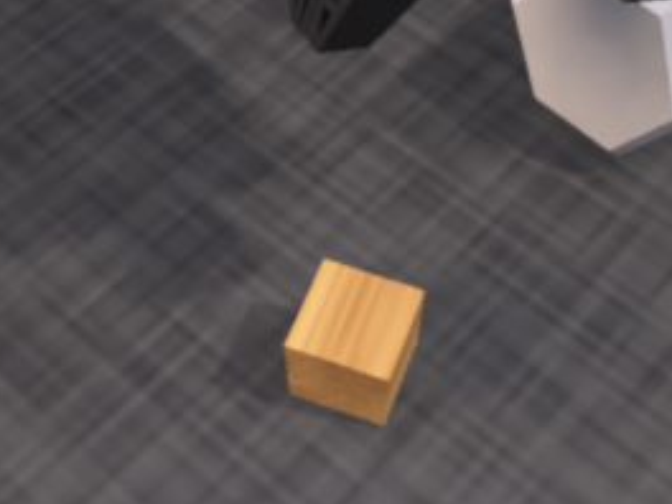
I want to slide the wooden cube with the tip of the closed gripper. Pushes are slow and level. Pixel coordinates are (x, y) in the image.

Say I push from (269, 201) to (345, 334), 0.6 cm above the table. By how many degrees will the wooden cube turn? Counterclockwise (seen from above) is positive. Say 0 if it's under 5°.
0
